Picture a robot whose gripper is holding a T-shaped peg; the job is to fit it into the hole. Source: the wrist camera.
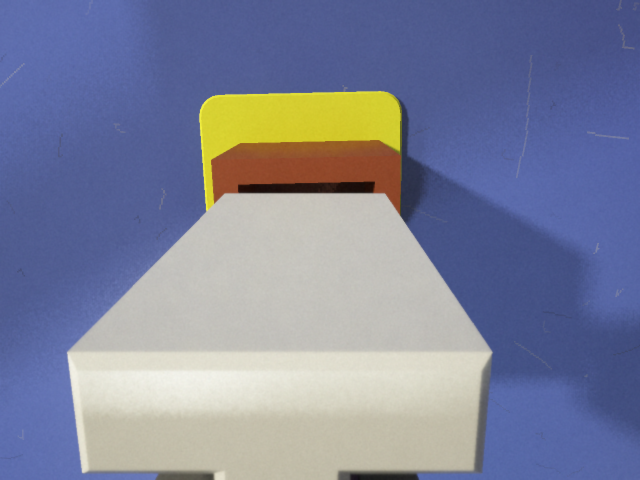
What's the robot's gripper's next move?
Shift the T-shaped peg 1 mm farther from the camera. Then push it straight in.
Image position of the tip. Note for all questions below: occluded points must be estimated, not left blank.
(305, 268)
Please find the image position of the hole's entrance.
(308, 249)
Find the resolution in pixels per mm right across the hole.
3.6
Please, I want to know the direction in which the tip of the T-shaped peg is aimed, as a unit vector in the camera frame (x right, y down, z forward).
[0.00, -0.25, 0.97]
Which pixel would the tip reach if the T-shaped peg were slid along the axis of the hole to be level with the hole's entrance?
(307, 245)
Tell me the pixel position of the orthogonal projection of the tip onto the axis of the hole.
(306, 273)
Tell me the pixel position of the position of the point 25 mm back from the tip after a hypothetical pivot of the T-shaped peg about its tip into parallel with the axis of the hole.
(302, 306)
